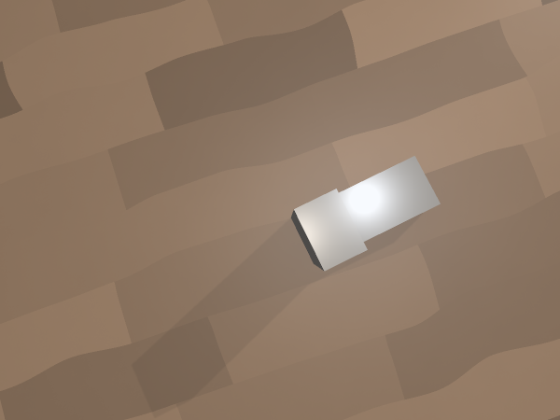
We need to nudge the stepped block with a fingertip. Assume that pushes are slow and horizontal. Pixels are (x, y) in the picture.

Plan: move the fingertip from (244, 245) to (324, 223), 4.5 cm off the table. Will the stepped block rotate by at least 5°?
No.
